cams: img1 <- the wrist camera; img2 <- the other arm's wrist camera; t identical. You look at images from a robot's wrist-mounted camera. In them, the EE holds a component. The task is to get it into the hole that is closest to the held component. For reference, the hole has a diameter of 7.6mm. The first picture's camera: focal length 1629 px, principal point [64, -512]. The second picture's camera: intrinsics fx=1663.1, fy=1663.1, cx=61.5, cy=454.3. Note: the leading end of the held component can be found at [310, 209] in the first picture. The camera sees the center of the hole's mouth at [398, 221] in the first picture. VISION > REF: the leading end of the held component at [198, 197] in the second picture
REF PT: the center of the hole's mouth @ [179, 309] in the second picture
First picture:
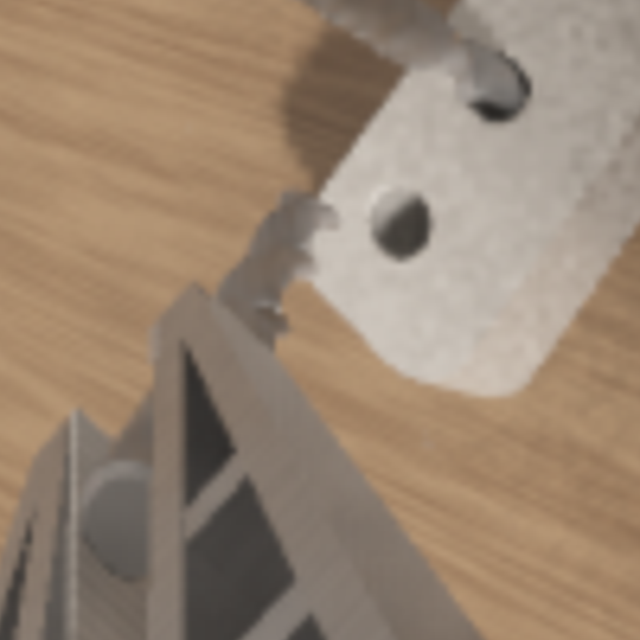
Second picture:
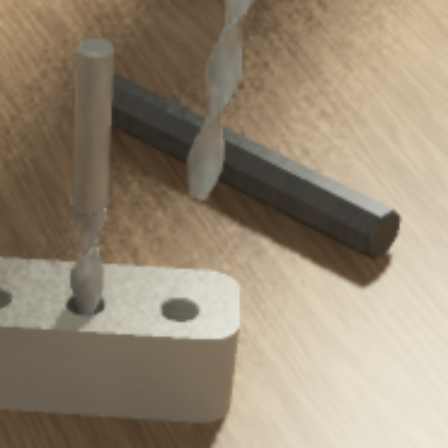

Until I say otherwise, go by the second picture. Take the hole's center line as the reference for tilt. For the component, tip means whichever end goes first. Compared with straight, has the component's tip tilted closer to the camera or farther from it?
Closer to the camera.
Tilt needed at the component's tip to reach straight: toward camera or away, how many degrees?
Away, 26°
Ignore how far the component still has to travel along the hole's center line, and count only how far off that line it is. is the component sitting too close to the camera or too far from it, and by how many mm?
too far from the camera, 2.0 mm
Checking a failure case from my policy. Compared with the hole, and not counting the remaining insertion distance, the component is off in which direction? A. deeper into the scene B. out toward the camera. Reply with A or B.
A
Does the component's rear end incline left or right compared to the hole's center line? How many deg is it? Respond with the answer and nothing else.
right, 7°
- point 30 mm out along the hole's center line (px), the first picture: [286, 172]
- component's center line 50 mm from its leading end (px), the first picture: [213, 379]
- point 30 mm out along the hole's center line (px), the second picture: [190, 179]
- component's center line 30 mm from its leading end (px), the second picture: [230, 38]
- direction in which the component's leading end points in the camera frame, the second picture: [-0.18, 0.95, 0.26]
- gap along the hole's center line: 24.9 mm
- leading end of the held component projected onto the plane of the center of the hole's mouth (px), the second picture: [188, 304]
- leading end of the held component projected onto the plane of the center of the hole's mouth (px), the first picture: [402, 247]
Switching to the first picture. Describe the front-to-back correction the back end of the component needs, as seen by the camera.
Leaning away from the camera
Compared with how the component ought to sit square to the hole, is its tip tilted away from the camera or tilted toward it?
Away from the camera
